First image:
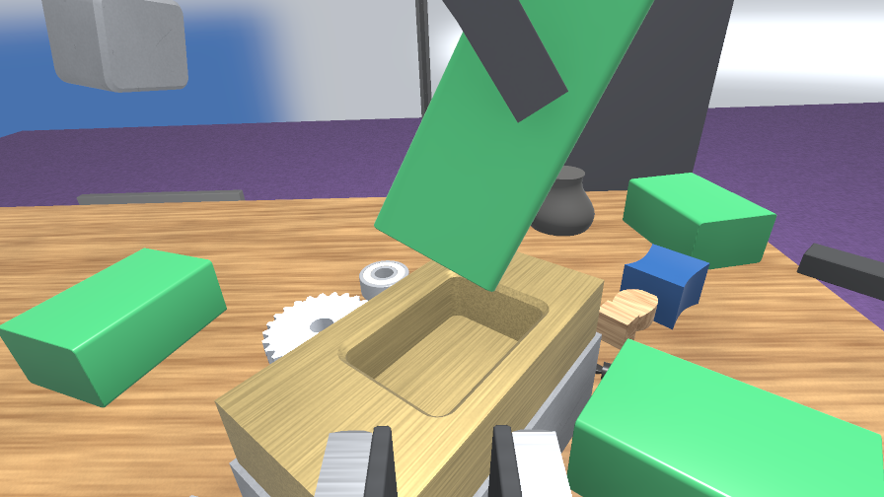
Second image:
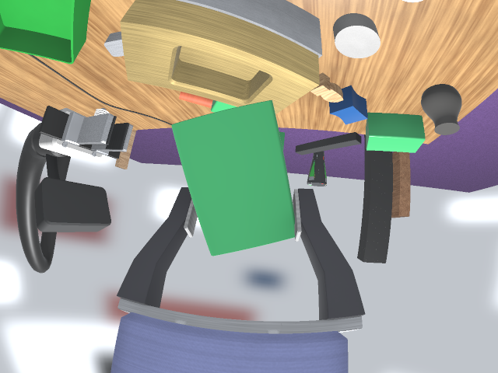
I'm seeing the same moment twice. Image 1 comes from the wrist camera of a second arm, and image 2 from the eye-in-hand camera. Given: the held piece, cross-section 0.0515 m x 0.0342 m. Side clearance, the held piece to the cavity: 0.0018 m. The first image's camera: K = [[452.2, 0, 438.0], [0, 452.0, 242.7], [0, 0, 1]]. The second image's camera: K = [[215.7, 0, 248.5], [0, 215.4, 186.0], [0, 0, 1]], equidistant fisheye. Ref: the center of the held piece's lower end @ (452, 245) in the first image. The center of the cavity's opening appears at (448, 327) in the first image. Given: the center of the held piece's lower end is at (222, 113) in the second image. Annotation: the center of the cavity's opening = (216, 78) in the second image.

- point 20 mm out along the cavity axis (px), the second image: (209, 105)
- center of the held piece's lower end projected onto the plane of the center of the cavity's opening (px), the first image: (454, 311)
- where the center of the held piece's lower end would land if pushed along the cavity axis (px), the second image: (229, 78)
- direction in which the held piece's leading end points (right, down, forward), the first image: [-0.44, 0.87, 0.22]
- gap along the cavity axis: 24.4 mm
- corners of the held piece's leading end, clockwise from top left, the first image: (370, 226), (425, 212), (511, 258), (492, 294)
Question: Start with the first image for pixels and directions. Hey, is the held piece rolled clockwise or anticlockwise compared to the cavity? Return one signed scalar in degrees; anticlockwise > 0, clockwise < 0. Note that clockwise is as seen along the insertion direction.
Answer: 21
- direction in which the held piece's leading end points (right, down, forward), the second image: [-0.22, -0.94, -0.27]
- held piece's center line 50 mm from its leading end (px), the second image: (242, 197)
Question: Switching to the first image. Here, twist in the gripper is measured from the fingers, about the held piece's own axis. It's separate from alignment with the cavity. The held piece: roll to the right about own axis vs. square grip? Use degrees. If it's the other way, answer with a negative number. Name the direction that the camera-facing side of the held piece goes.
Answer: -9
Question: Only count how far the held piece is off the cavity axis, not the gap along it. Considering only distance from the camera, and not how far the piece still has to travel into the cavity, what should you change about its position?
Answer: Move it closer to the camera
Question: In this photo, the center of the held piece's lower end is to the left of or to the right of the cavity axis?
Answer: right
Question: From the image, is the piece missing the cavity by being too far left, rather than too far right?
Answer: No
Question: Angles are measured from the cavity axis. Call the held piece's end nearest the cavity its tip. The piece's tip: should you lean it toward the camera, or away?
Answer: away
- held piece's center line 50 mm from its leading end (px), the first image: (534, 84)
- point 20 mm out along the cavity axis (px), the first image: (446, 272)
